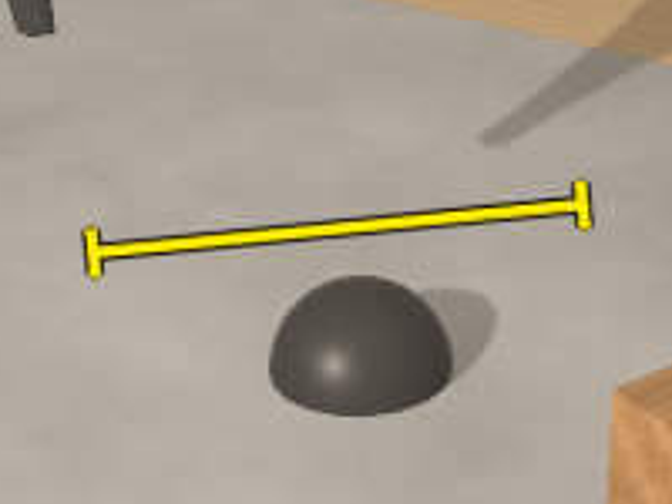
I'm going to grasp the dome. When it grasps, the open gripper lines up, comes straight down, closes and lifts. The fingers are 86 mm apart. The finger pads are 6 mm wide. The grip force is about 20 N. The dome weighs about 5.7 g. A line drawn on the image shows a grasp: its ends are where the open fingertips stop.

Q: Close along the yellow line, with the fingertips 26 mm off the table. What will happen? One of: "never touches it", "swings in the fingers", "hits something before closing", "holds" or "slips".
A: never touches it
